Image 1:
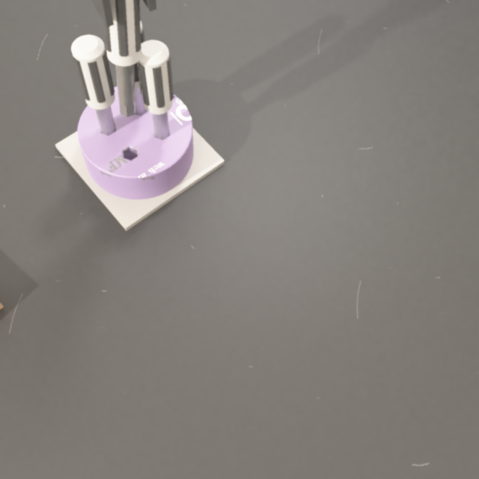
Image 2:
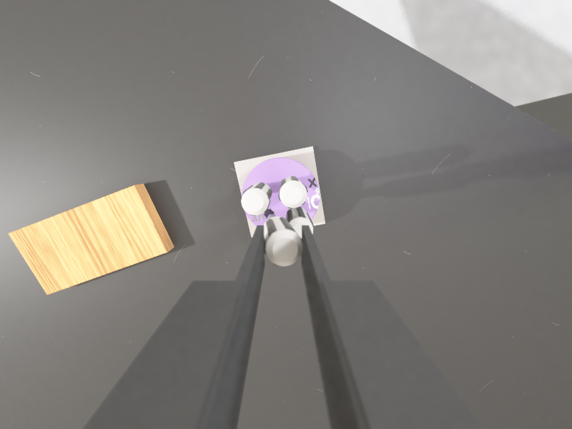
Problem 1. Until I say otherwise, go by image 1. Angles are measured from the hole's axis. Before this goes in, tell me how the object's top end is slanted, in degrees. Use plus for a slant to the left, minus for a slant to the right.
-5°
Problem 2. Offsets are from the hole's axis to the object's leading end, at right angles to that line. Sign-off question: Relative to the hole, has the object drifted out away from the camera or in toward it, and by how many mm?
Out away from the camera, 4.5 mm
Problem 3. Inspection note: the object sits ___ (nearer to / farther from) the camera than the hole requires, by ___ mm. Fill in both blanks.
Farther from, 4.5 mm
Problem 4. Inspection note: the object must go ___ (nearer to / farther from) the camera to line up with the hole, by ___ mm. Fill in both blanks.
Nearer to, 4.5 mm
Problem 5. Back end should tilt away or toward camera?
toward
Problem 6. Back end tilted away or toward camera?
away
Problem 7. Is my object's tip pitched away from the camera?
No.
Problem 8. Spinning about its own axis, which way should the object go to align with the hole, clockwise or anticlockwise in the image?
It should go anticlockwise.
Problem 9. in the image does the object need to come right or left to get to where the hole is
left
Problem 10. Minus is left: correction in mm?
-3.4 mm
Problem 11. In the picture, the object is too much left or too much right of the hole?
Too much right
